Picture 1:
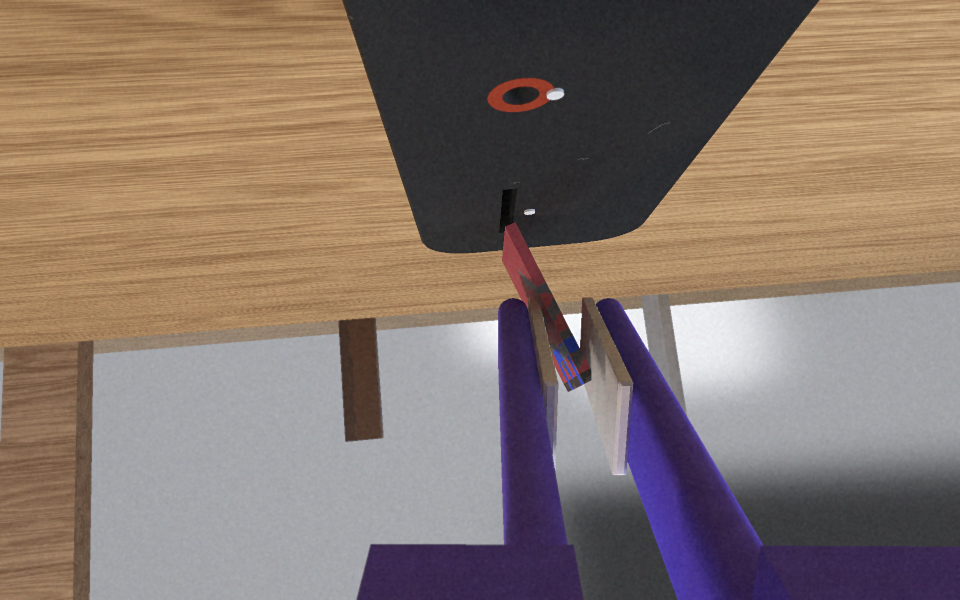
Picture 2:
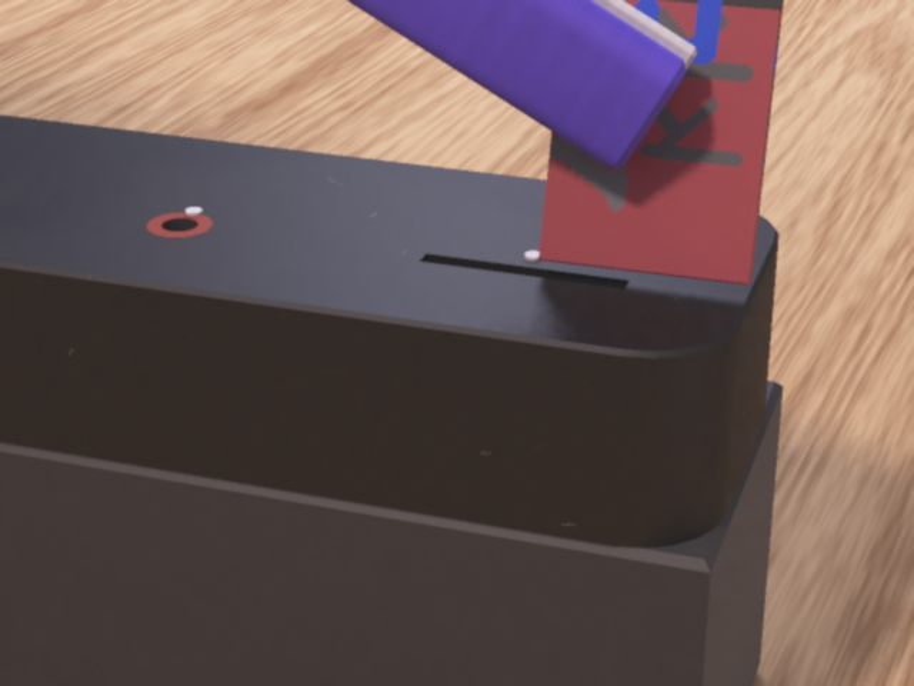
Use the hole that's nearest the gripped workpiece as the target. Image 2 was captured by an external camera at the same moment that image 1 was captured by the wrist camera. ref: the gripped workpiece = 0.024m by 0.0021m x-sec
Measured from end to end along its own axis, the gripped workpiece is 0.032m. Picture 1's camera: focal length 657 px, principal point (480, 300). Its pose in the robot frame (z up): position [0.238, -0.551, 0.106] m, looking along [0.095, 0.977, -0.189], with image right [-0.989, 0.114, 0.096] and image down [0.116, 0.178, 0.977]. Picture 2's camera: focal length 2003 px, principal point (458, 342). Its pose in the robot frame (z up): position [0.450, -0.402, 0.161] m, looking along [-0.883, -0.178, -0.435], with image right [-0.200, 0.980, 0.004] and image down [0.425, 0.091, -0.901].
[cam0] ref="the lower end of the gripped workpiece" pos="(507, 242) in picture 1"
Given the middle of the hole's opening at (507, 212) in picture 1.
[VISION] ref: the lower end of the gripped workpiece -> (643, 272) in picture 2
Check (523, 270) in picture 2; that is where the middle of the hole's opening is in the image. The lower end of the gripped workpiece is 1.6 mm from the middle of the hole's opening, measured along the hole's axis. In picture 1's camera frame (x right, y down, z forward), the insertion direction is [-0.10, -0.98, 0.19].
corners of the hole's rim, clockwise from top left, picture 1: (502, 189), (517, 188), (511, 231), (499, 233)
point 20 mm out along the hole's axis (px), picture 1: (519, 321)
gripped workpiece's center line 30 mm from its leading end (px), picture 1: (575, 376)
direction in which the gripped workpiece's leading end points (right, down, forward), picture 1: [-0.43, -0.88, 0.18]
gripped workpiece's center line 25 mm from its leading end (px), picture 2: (668, 48)
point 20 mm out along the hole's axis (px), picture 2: (526, 104)
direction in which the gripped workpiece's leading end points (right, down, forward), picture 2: [-0.10, 0.99, 0.11]
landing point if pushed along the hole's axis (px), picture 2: (642, 285)
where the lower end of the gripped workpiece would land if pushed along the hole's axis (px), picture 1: (506, 234)

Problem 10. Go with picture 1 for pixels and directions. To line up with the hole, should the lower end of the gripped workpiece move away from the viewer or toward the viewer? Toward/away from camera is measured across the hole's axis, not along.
toward

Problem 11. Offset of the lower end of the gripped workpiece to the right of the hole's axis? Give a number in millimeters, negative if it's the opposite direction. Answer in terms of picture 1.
-0.6

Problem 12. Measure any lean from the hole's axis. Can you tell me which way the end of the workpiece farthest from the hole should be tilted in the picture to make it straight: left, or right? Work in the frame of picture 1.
Left

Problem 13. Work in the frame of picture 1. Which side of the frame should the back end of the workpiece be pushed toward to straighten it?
Left
